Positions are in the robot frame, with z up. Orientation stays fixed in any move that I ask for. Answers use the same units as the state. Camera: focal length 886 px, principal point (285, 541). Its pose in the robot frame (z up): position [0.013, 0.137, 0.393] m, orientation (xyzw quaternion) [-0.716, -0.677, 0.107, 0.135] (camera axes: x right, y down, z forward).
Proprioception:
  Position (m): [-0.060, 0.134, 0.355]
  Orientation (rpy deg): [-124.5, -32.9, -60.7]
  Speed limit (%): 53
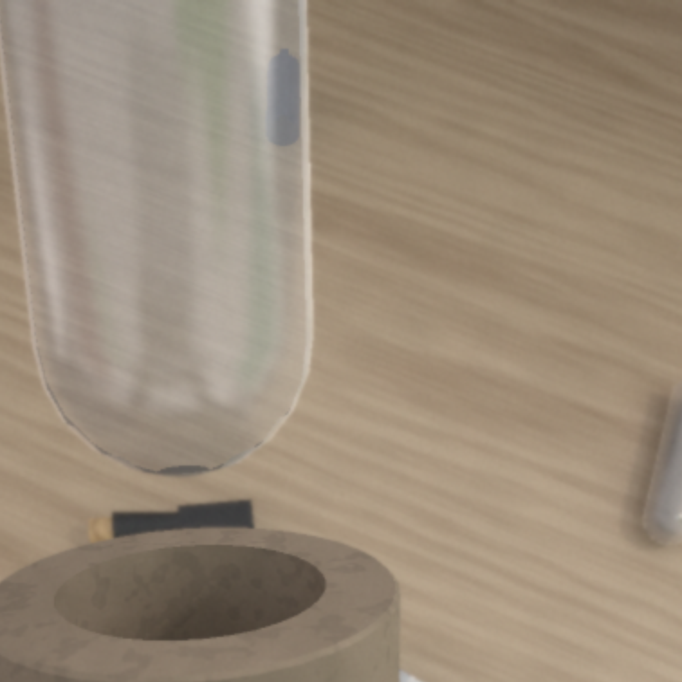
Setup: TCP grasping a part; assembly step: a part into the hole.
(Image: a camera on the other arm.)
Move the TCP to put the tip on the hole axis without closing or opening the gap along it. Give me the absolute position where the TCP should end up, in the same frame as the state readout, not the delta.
[-0.060, 0.134, 0.355]
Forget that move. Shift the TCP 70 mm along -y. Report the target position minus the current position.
[0.000, -0.070, 0.000]
